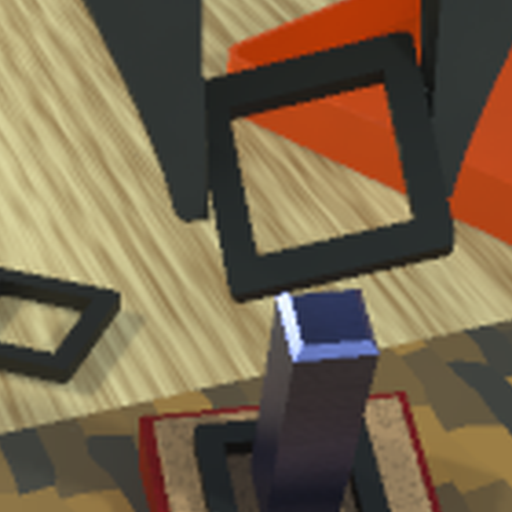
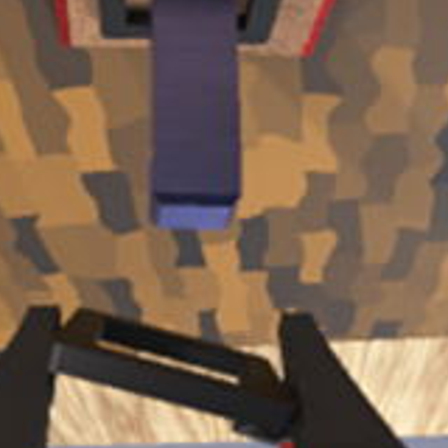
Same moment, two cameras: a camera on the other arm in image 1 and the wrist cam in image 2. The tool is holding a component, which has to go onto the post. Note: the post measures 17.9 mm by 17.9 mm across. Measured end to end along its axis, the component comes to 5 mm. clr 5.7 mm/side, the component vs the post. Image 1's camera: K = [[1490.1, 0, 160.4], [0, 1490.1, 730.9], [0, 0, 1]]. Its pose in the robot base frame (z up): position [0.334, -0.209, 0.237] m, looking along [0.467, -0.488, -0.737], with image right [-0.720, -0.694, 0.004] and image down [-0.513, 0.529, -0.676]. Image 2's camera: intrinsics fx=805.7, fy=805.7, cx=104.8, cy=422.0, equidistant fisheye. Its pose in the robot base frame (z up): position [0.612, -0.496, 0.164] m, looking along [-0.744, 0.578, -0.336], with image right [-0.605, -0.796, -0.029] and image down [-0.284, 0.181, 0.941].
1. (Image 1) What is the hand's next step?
Swing the component's rear end 5.6° right and 24.6° away from the camera, pivoting on its leading end. Shift the component 6.6 mm right and 6.7 mm toward the camera. Then push it straight on.
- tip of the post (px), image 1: [329, 317]
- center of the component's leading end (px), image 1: [321, 174]
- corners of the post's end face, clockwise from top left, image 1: [289, 294], [354, 289], [369, 340], [302, 346]
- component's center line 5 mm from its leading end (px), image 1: [320, 162]
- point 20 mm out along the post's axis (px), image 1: [344, 242]
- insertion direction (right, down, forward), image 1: [-0.04, 0.47, 0.88]
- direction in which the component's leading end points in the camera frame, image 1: [0.13, 0.08, 0.99]
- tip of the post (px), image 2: [193, 218]
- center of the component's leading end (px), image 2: [175, 349]
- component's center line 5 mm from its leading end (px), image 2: [168, 374]
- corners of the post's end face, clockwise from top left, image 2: [161, 205], [231, 207], [222, 230], [157, 227]
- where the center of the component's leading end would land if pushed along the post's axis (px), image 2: [176, 202]
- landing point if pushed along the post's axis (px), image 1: [301, 287]
